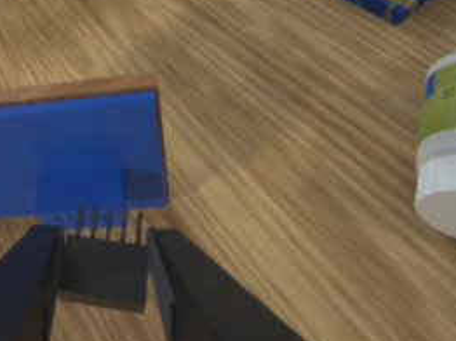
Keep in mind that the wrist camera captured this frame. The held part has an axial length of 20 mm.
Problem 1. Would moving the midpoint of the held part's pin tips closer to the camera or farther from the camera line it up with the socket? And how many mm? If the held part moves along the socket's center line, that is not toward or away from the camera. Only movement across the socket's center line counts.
30.3 mm farther
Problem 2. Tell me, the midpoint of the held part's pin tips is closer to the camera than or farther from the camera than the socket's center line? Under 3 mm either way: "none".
Closer
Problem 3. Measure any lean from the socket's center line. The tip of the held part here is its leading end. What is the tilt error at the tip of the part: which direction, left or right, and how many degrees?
Right, 8°
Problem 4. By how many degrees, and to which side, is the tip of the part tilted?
8° to the right
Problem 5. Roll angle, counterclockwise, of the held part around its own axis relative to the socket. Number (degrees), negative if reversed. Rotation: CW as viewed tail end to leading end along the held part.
-10
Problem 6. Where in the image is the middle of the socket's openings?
x=82, y=220
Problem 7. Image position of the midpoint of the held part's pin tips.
x=110, y=211
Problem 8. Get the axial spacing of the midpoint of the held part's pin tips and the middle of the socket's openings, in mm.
8.8
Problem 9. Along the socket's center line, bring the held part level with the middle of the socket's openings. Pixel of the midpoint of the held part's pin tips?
x=109, y=177
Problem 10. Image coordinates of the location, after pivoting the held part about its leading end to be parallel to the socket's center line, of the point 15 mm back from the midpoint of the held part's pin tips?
x=113, y=278
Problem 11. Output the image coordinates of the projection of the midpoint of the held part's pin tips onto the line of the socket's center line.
x=82, y=250
